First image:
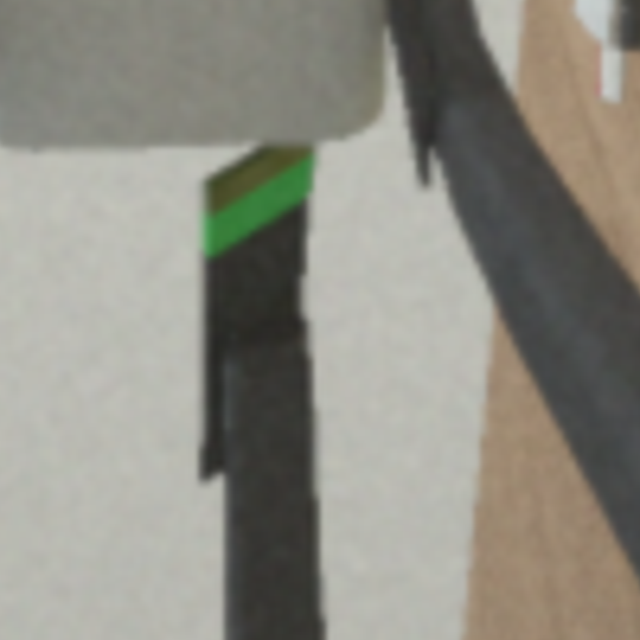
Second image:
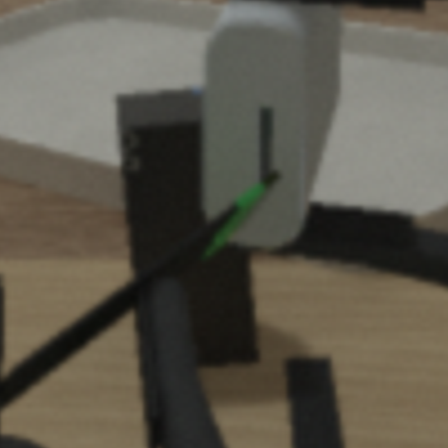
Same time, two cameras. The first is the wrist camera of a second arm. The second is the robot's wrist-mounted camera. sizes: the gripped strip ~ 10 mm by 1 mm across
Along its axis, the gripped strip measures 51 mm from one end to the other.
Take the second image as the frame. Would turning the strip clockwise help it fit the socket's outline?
No.

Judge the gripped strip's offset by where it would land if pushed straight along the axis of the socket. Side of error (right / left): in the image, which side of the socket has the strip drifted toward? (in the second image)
Right

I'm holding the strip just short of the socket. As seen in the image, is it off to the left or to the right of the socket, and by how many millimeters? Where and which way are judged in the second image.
To the right, 1.6 mm

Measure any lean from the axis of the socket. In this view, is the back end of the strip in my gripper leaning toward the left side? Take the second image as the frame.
Yes

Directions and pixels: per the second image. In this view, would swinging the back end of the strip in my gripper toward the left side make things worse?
Yes

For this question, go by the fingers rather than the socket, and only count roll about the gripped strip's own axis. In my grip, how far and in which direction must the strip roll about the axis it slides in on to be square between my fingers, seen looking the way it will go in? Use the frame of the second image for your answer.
32° counterclockwise

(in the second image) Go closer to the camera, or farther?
Closer.
